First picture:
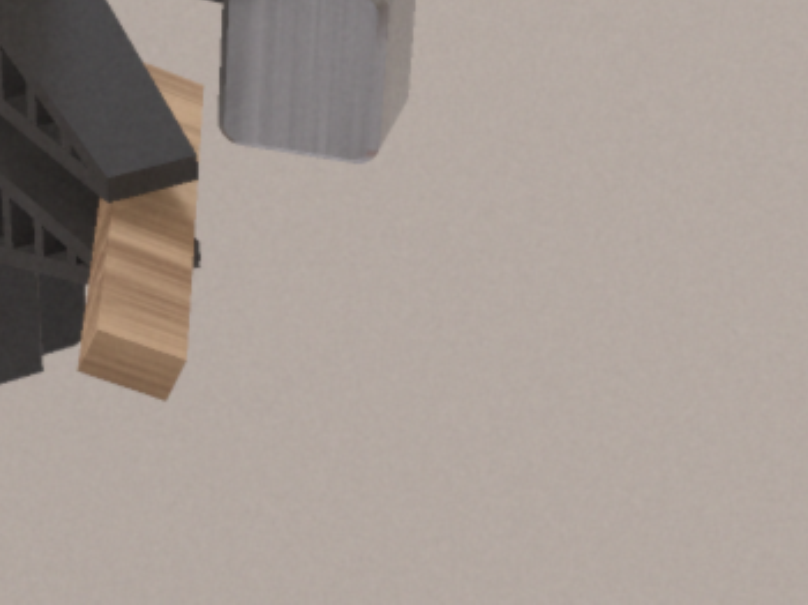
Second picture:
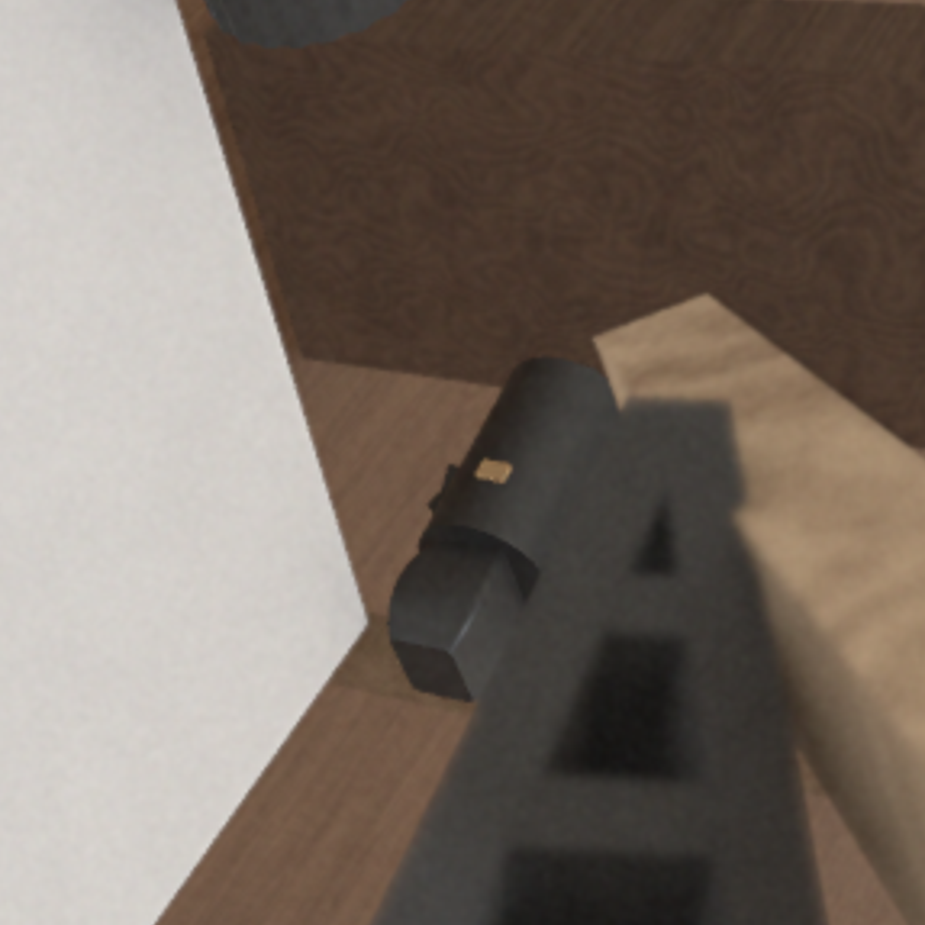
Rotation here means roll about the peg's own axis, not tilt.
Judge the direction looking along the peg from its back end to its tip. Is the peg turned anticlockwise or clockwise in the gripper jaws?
anticlockwise
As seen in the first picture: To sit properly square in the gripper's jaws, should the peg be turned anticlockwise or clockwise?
anticlockwise
